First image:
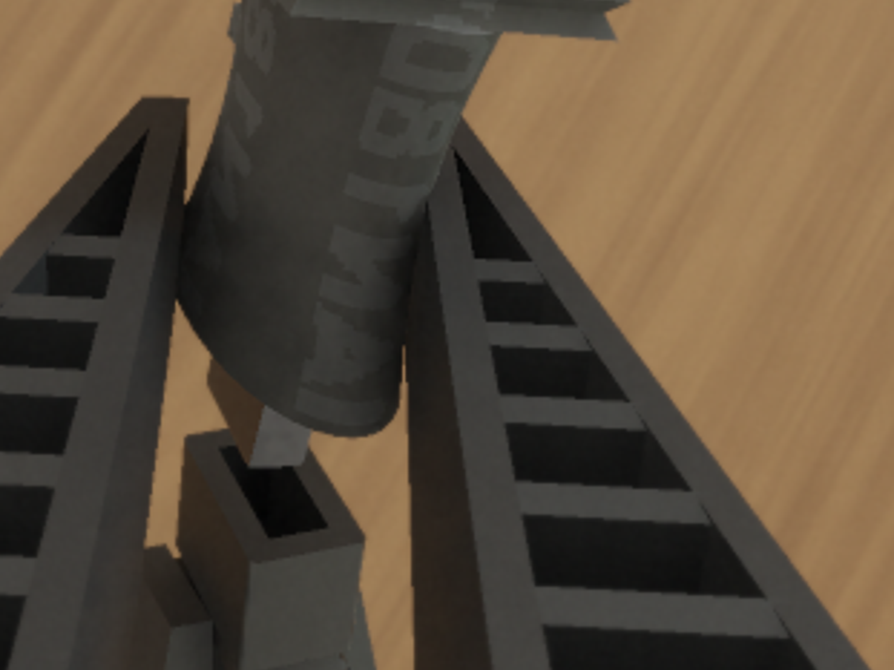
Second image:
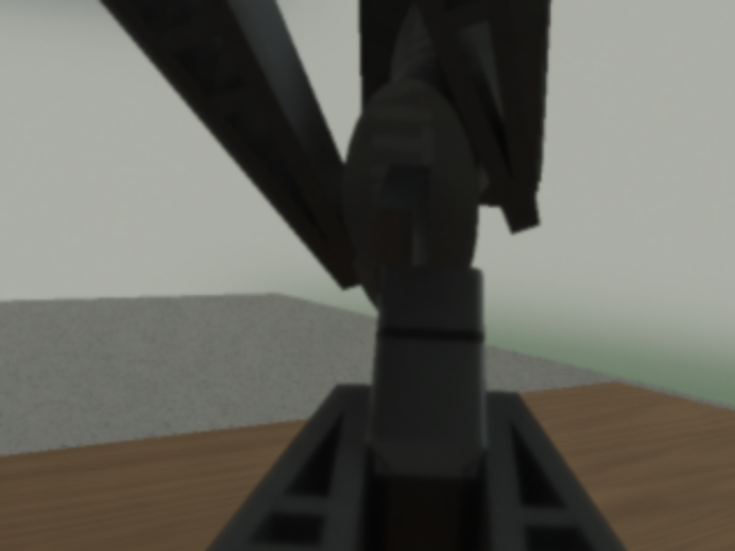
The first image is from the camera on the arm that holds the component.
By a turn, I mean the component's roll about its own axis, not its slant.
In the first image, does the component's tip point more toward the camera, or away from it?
Away

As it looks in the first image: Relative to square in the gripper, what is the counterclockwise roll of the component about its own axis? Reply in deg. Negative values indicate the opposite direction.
20.8
